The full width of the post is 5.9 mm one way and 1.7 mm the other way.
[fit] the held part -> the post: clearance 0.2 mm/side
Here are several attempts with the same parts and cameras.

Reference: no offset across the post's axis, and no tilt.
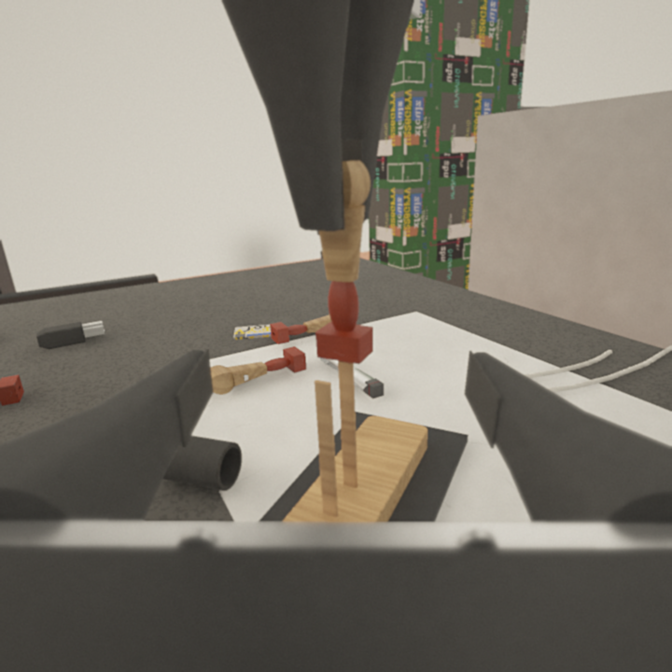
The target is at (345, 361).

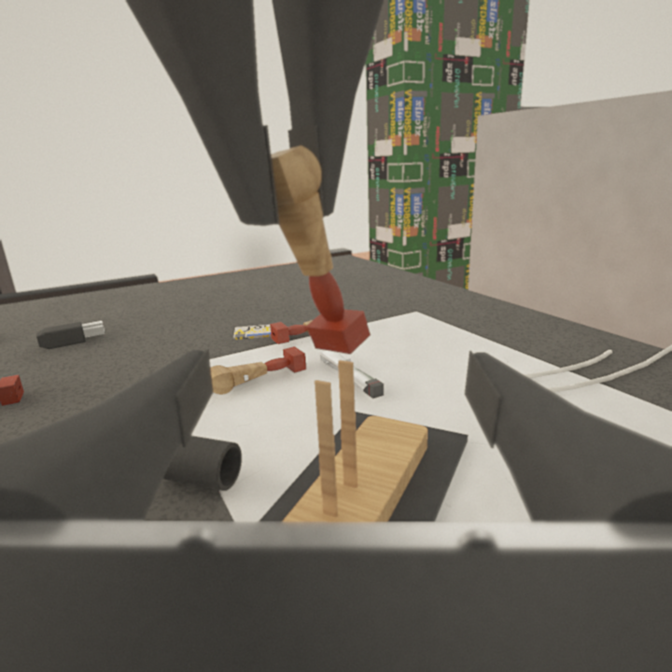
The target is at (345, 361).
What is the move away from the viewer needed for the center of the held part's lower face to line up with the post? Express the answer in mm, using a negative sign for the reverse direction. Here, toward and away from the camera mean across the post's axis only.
2

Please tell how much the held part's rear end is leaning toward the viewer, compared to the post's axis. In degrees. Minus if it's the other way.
8

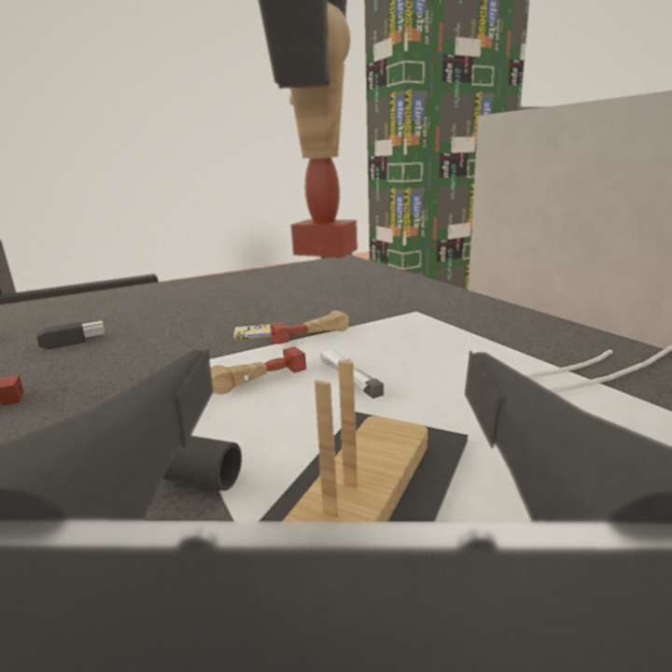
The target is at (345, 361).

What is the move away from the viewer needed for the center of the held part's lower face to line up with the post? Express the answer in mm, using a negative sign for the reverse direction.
8

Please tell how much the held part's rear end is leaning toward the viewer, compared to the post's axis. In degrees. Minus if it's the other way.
1

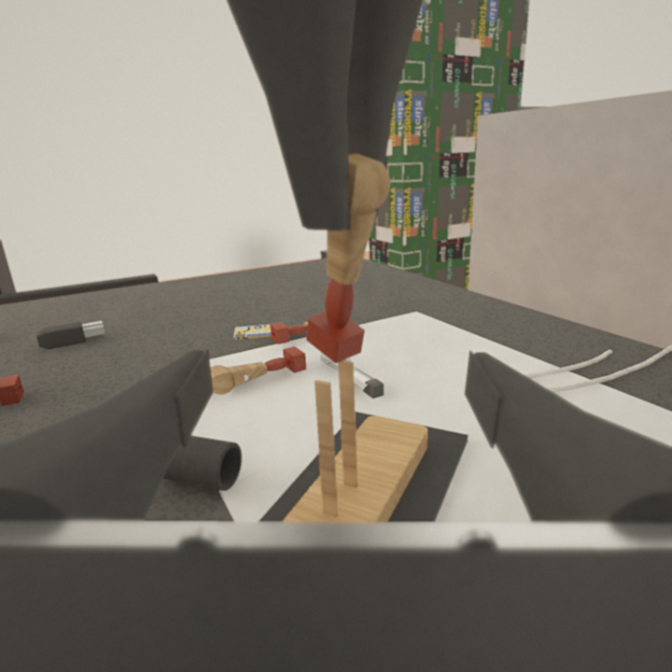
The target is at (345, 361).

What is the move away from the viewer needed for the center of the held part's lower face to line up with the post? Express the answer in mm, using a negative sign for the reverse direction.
-1

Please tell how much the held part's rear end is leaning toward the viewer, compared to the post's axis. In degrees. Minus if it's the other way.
13

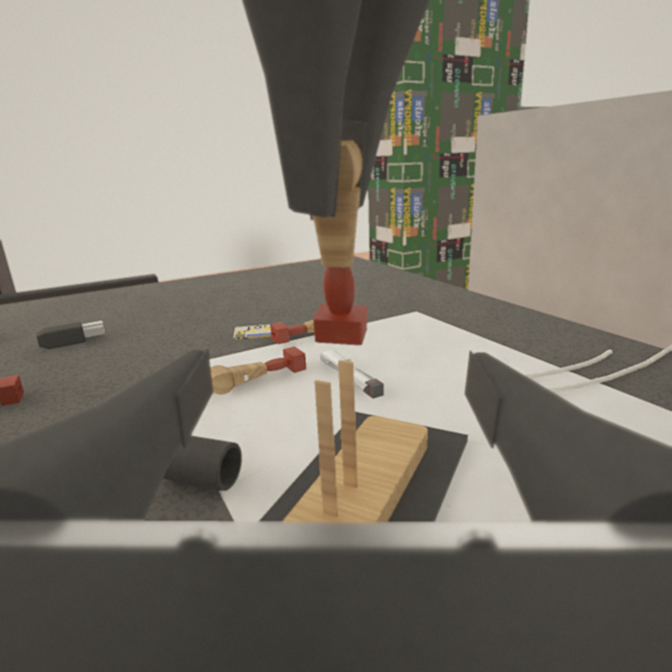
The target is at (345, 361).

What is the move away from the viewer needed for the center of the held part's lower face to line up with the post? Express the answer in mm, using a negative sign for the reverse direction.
-3

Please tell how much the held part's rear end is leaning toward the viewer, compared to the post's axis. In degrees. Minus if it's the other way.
9

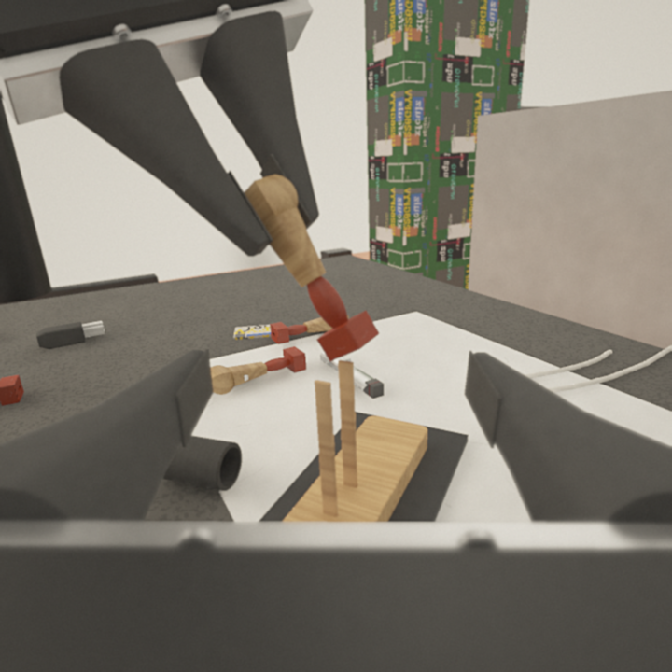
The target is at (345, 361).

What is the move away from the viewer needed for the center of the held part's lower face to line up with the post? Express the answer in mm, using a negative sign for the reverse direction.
2

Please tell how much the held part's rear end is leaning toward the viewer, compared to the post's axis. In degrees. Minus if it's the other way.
-14

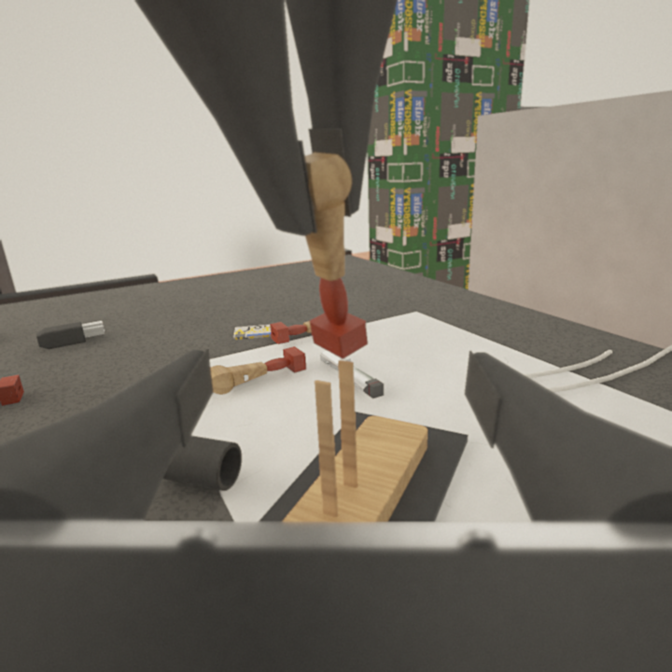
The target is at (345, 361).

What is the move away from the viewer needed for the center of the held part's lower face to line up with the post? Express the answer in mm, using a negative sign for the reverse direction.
-3

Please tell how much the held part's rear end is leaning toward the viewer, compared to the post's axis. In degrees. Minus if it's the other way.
11

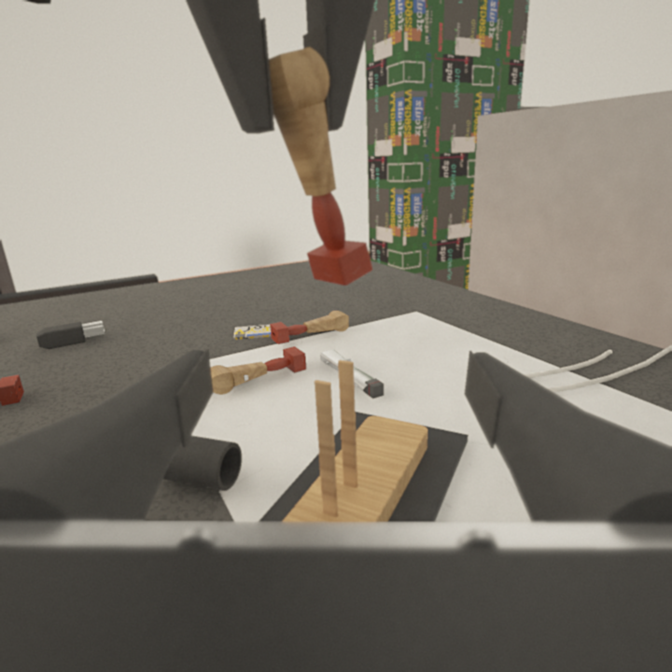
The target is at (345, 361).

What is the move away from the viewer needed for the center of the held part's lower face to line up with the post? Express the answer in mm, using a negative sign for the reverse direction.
2

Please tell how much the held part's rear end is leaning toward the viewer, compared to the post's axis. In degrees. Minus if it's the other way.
8
